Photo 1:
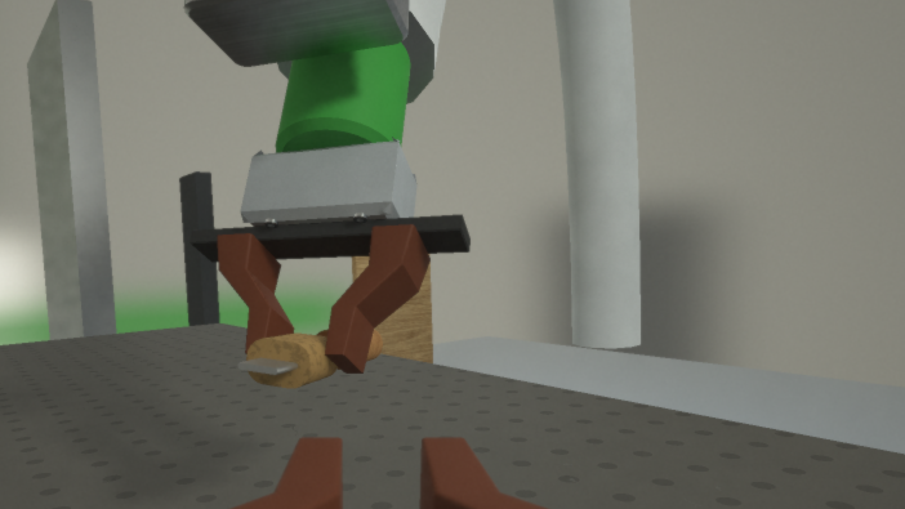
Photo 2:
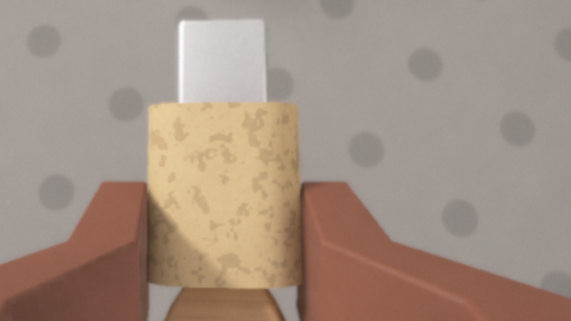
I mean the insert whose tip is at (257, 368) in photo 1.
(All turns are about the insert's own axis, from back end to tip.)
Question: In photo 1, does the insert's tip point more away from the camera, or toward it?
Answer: toward
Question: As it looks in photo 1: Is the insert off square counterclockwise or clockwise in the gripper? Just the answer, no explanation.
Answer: clockwise
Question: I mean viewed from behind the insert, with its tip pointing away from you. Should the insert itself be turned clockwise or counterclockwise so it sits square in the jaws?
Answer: clockwise
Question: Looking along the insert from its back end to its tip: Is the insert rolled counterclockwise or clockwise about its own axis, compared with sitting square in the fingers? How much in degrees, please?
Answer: counterclockwise, 7°
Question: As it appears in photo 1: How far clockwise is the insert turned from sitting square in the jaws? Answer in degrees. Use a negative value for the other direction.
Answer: 7
